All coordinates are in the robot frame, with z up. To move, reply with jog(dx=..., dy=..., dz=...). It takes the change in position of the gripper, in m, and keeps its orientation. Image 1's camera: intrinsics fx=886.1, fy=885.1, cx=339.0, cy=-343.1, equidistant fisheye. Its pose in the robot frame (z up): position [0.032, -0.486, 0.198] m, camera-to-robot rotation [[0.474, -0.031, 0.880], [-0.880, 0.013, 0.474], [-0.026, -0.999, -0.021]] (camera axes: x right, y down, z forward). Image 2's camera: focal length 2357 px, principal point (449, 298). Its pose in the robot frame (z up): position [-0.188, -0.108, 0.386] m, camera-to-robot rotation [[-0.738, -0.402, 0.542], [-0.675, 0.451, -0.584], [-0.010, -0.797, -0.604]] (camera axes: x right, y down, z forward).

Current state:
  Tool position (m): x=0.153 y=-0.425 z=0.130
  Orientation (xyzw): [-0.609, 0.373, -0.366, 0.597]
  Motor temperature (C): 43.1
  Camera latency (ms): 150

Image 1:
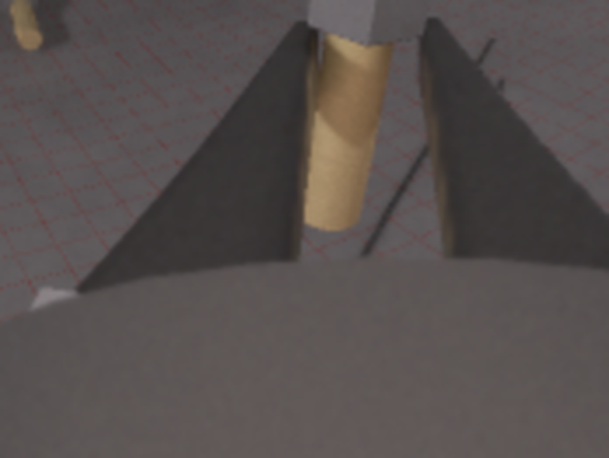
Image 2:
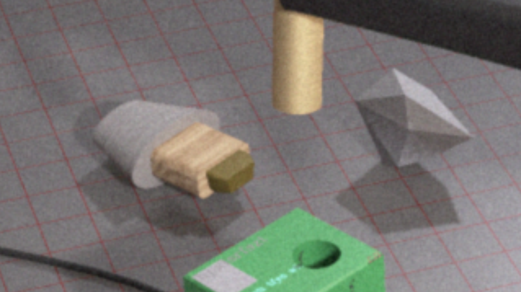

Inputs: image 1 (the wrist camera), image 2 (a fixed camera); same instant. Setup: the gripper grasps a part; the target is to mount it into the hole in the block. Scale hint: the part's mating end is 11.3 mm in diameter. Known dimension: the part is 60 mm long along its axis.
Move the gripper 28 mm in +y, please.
jog(dx=0.000, dy=0.028, dz=0.000)
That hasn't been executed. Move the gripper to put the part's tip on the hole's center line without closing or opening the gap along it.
jog(dx=-0.003, dy=-0.001, dz=0.000)
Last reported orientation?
[-0.609, 0.373, -0.366, 0.597]
